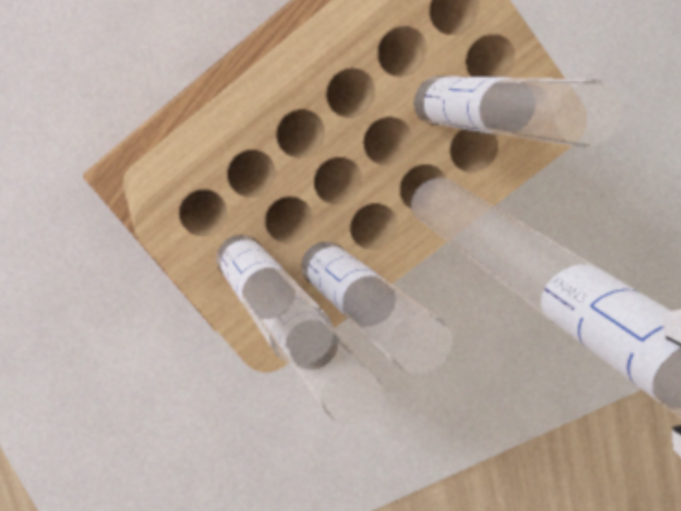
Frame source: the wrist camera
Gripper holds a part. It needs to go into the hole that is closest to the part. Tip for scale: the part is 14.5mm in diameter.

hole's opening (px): (423, 187)
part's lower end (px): (433, 199)
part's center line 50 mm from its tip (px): (558, 283)
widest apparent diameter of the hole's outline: 50 px
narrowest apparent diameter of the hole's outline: 46 px
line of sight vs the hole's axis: 29°
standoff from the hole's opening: 12.6 mm
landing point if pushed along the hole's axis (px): (412, 191)

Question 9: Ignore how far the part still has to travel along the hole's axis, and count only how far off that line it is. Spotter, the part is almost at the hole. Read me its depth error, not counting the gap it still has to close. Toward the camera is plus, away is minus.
+2.6 mm

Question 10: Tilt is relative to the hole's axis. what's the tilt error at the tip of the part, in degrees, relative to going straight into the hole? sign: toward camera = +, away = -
+6°

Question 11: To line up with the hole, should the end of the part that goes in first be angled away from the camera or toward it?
away

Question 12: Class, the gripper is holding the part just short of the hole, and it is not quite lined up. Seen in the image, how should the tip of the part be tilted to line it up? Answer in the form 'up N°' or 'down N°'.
down 9°

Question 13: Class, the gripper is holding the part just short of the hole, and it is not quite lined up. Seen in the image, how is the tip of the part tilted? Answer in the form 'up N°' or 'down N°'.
up 9°
